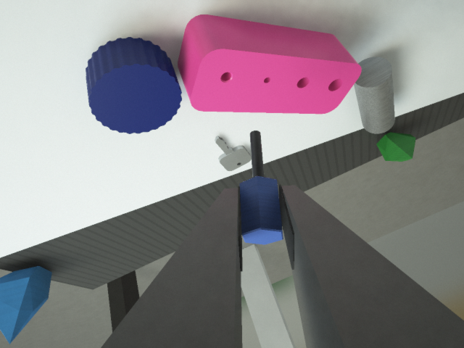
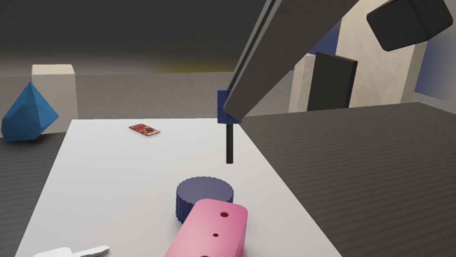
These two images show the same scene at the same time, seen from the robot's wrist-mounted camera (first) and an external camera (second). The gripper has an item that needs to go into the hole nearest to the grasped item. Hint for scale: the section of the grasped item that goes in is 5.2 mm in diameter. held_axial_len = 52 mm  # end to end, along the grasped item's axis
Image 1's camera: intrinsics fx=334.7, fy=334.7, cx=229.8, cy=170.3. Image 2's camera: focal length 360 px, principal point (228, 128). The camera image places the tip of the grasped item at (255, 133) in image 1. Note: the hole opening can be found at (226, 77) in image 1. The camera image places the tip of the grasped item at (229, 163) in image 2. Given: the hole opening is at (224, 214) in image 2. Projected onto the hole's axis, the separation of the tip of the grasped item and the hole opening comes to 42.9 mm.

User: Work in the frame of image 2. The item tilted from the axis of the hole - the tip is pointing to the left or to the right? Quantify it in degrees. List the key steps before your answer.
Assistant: Tip at (229, 163)
50 mm back along its center line: (229, 92)
If it were straight, that would be at (235, 94)
The difference has a component of 6.4 px to the left
At about 1.48 px/mm, that's 6.4 / 1.48 = 4.3 mm
Its back end leans asin(4.3 / 50) = 5° that way, so its tip points to the right
Answer: right, 5°
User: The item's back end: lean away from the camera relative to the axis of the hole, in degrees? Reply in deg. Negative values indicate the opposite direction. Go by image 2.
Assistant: 16
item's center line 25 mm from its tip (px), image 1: (258, 179)
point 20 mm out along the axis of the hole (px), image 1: (238, 102)
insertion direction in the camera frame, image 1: [-0.31, -0.78, 0.54]
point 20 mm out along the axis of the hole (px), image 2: (226, 191)
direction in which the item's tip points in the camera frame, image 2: [0.00, 1.00, 0.08]
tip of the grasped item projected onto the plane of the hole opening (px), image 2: (225, 215)
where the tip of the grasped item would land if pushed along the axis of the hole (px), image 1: (227, 76)
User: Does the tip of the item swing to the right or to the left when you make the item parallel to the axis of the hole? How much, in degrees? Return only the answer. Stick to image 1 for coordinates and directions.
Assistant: left, 17°
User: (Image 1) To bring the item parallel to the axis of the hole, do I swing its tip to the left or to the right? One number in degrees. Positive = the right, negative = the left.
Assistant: -17
